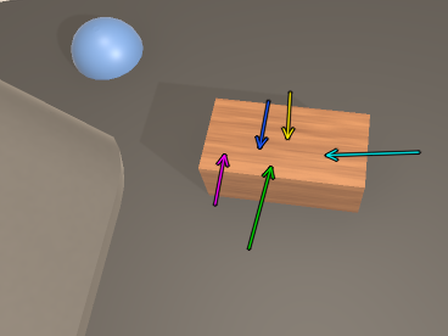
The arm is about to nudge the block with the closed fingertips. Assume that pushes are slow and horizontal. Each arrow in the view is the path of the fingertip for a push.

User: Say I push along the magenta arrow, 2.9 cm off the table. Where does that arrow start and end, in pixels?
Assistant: From (215, 204) to (224, 155)

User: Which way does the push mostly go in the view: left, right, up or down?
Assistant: up

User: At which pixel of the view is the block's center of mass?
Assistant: (287, 155)

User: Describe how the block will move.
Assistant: It slides, and turns clockwise by about 15° (seen from above).
